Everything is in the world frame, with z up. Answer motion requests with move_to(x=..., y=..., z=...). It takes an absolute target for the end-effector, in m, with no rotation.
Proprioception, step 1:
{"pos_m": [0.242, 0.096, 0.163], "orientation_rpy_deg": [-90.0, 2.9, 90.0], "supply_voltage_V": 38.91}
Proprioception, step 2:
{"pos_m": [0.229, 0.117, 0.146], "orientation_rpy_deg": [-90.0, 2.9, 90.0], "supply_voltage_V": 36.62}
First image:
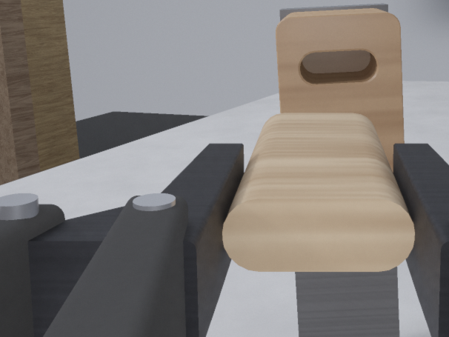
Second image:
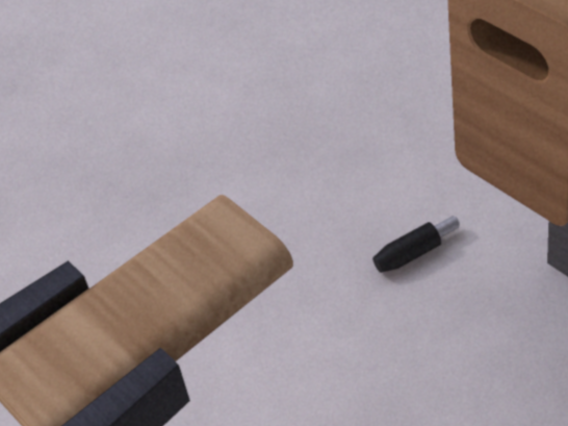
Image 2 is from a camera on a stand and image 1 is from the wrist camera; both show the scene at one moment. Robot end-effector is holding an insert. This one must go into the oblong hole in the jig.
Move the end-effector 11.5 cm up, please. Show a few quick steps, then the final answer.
Now at [0.229, 0.117, 0.146]
Move by [0.000, 0.000, 0.115]
x: 0.229 + 0.000 = 0.229
y: 0.117 + 0.000 = 0.117
z: 0.146 + 0.115 = 0.261
Final answer: move_to(x=0.229, y=0.117, z=0.261)
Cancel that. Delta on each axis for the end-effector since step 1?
[-0.013, 0.021, -0.017]
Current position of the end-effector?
[0.229, 0.117, 0.146]
